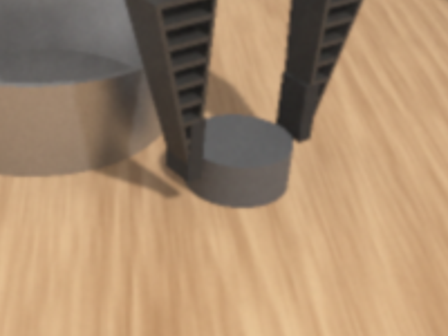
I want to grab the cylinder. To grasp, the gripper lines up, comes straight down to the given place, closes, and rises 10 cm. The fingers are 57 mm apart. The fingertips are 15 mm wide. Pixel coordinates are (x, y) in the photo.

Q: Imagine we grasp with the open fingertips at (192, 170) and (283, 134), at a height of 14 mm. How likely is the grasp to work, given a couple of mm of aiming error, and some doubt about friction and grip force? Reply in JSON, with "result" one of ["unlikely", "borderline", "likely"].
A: {"result": "likely"}
